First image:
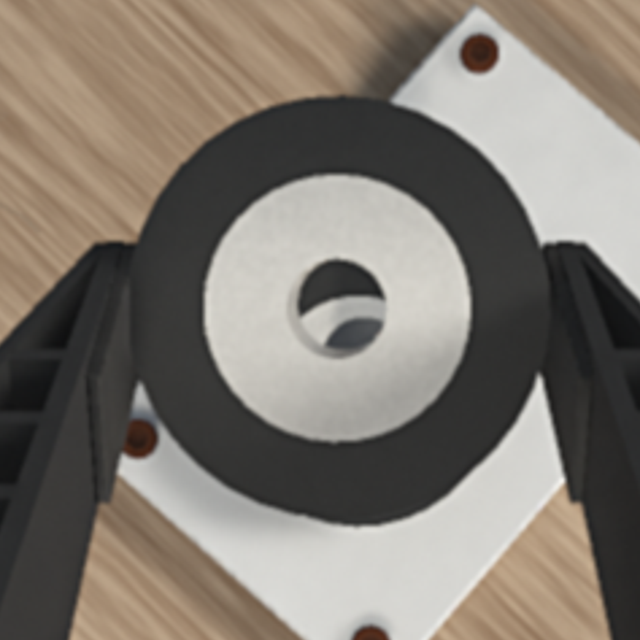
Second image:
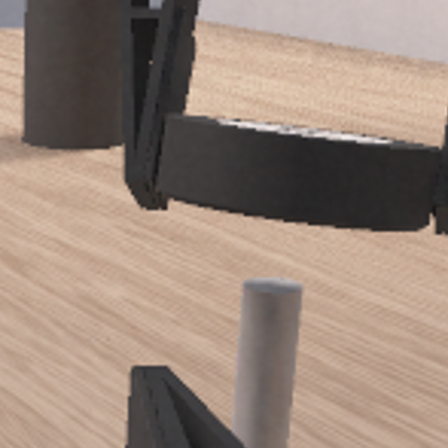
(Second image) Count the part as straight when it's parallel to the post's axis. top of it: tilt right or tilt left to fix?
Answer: left
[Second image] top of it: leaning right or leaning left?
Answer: right
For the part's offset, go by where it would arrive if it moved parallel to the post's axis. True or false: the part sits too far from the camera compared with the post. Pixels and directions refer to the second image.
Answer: False
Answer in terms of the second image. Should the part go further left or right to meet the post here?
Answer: left
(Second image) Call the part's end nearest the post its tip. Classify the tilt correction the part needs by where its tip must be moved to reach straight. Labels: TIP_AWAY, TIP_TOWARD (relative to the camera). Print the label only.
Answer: TIP_AWAY
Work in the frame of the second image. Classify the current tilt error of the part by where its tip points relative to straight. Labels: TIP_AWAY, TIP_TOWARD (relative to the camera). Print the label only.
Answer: TIP_TOWARD
